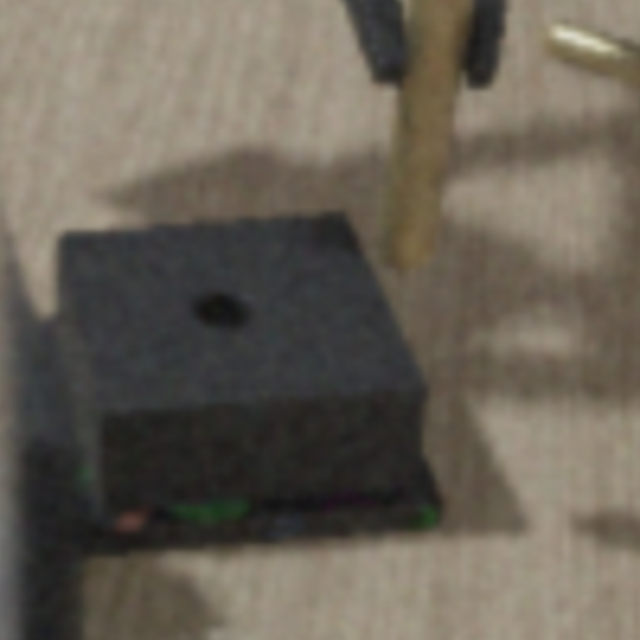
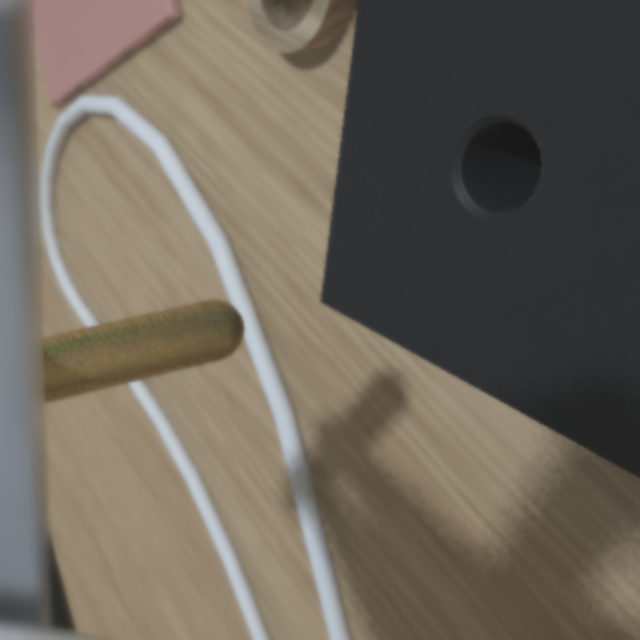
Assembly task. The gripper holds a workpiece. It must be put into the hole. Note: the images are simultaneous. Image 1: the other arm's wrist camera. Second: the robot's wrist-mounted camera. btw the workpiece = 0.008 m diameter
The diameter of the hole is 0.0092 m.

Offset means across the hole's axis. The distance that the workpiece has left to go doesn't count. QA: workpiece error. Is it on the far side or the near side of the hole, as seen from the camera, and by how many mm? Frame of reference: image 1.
Near side, 10.3 mm

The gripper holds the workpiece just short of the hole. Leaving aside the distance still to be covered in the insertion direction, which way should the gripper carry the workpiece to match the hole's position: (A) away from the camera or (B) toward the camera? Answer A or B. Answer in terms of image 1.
A

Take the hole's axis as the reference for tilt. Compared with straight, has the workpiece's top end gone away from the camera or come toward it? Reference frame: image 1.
Toward

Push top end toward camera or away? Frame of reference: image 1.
away

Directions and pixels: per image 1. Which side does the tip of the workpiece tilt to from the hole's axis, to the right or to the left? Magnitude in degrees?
left, 0.6 degrees

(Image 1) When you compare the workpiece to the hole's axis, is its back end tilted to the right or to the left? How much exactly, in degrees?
right, 0.6 degrees
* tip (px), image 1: (402, 264)
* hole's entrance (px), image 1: (225, 308)
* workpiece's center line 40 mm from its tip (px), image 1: (437, 18)
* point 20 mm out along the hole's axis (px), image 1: (232, 195)
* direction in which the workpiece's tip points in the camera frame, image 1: [0.04, 0.77, 0.64]
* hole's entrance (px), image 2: (494, 169)
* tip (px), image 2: (239, 323)
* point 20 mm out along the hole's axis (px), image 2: (334, 213)
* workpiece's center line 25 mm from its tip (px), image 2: (56, 367)
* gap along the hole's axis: 0.0176 m
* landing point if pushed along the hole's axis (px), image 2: (350, 289)
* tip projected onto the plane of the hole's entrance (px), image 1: (389, 366)
